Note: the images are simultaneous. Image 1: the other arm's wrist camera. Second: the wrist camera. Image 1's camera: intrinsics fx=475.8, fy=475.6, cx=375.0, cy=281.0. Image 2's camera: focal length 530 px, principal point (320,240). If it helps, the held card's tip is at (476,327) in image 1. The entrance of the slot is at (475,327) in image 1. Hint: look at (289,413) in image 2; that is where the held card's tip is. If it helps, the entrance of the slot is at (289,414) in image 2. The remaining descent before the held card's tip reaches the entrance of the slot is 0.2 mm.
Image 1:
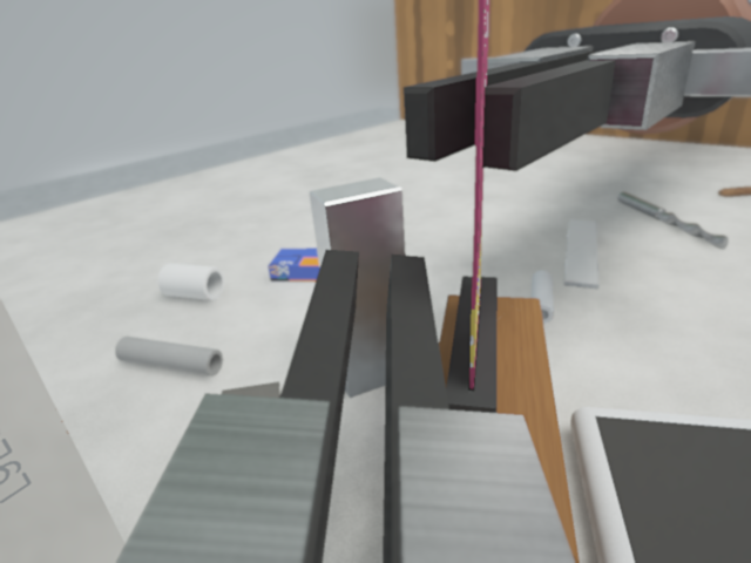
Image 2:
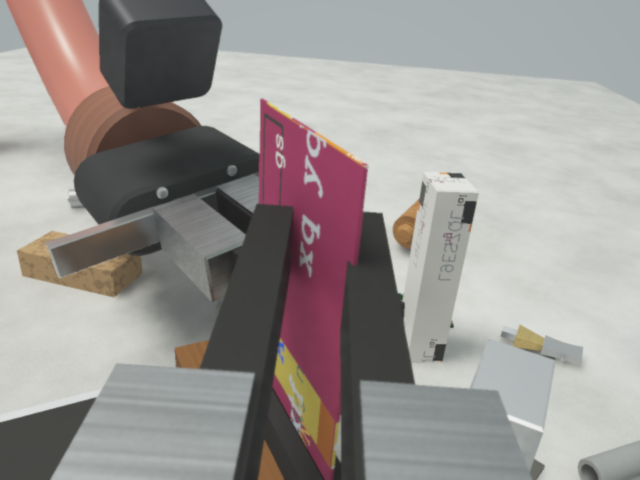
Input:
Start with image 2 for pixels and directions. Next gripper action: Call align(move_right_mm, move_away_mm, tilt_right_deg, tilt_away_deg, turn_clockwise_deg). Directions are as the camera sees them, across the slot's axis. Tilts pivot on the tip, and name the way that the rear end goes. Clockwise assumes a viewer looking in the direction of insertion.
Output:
align(0.1, 0.0, 0, 0, 0)
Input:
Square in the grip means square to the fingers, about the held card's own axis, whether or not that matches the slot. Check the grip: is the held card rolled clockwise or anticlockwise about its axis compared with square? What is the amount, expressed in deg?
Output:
anticlockwise, 28°
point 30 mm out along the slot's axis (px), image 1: (478,231)
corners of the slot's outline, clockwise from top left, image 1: (476,284), (481,284), (474,388), (468,388)
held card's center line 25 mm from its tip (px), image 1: (478,247)
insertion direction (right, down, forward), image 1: [0.07, 0.88, 0.46]
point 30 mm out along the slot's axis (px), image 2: (293,331)
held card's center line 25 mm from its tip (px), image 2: (292,345)
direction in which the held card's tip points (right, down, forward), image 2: [-0.07, 0.89, 0.45]
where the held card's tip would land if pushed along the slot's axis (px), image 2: (288,414)
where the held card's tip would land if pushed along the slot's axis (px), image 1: (476,327)
